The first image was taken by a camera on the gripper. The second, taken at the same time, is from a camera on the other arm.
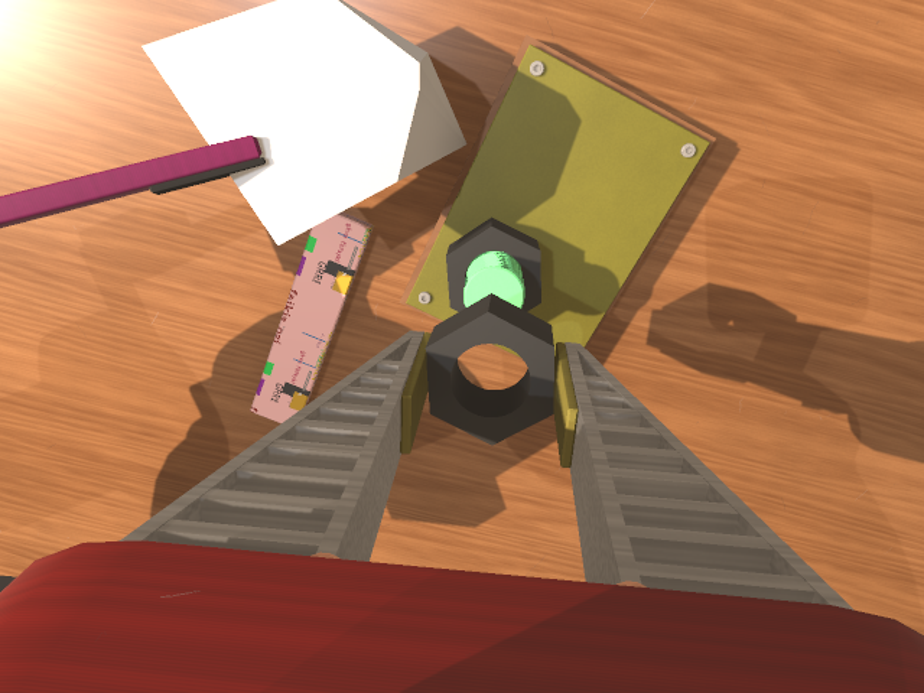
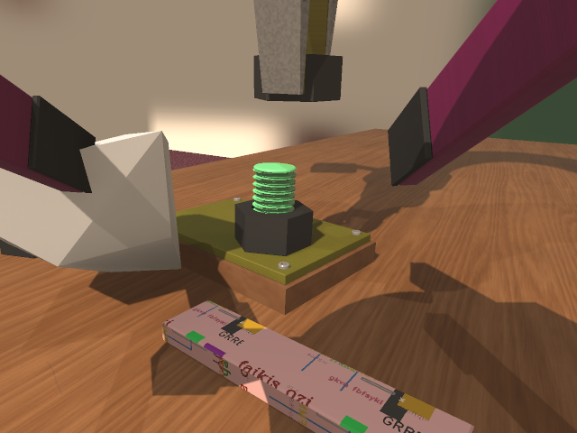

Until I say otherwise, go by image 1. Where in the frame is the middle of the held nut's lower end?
(493, 356)
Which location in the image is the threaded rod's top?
(494, 296)
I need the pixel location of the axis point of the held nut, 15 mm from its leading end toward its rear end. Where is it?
(490, 378)
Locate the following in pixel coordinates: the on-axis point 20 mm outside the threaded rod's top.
(494, 317)
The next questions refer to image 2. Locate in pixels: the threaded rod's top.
(275, 166)
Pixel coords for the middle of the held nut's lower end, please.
(296, 99)
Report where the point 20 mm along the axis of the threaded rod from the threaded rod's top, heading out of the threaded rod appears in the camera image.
(276, 120)
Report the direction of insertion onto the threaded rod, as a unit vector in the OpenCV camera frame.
[-0.04, 0.96, 0.29]
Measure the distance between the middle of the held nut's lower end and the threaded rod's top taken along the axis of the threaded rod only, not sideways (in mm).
29 mm
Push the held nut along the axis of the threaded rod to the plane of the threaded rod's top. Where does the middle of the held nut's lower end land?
(293, 167)
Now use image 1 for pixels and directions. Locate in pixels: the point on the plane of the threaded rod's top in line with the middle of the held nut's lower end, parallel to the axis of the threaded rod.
(493, 321)
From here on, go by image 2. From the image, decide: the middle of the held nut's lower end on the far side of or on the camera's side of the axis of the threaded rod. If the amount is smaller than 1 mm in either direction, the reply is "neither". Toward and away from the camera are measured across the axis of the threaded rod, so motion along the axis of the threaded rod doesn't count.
Camera's side
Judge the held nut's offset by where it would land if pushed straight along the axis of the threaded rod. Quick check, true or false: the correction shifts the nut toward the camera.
False
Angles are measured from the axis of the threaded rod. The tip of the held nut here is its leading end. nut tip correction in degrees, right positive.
-2
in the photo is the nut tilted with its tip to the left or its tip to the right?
right
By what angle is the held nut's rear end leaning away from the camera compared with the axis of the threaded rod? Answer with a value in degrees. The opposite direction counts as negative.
-2
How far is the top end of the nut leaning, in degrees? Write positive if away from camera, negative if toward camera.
-2°
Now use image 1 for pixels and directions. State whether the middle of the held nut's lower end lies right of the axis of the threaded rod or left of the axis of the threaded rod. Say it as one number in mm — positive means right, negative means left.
0
